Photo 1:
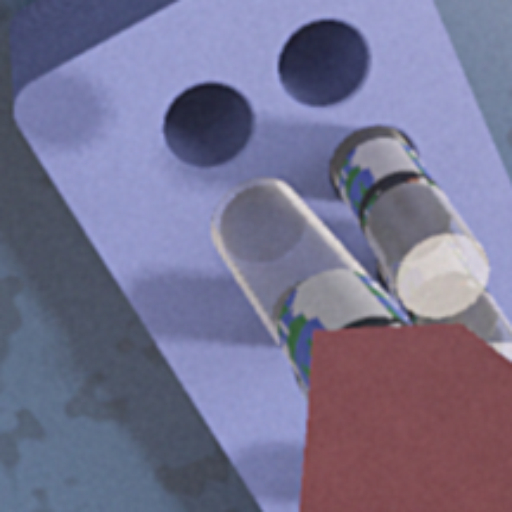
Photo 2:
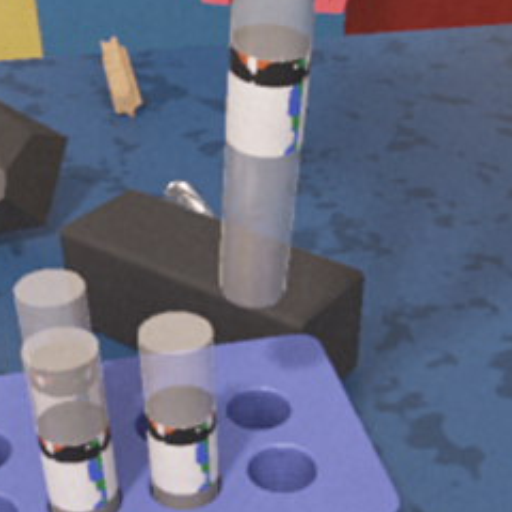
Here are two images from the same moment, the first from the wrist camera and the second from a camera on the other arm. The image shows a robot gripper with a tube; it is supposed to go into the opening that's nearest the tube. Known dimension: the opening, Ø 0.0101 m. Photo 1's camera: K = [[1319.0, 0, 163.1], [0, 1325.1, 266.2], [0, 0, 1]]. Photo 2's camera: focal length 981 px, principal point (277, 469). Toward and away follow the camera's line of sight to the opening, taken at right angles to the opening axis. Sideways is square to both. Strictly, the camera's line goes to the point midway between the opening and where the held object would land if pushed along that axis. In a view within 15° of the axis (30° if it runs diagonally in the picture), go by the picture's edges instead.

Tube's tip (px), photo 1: (254, 219)
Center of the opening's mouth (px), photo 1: (208, 126)
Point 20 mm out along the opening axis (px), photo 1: (240, 206)
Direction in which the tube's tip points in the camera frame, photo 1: [-0.21, -0.39, 0.90]
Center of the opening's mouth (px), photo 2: (258, 407)
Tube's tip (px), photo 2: (252, 289)
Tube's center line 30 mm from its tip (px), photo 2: (268, 82)
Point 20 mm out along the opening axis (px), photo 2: (258, 296)
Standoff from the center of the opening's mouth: 21.7 mm
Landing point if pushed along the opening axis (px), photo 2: (252, 411)
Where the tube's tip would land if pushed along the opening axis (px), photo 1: (218, 131)
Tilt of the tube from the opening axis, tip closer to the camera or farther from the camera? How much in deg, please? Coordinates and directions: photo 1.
Farther, 3°
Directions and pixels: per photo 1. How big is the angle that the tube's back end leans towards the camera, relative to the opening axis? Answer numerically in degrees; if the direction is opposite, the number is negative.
3
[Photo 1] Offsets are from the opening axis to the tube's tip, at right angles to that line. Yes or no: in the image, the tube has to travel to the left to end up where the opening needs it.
Yes
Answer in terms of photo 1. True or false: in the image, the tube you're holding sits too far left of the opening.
False
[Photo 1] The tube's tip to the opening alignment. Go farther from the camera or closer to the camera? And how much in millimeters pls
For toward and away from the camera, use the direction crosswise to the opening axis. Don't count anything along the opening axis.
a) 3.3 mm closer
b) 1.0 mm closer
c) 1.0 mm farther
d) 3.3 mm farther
b
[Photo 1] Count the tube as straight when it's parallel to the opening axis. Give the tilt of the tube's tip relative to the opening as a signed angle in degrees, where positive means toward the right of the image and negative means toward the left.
-7°
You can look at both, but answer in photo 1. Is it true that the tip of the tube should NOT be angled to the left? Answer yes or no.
yes
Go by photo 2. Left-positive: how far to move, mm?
-0.9 mm
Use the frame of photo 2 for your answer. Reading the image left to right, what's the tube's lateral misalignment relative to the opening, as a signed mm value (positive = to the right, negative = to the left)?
-0.9 mm
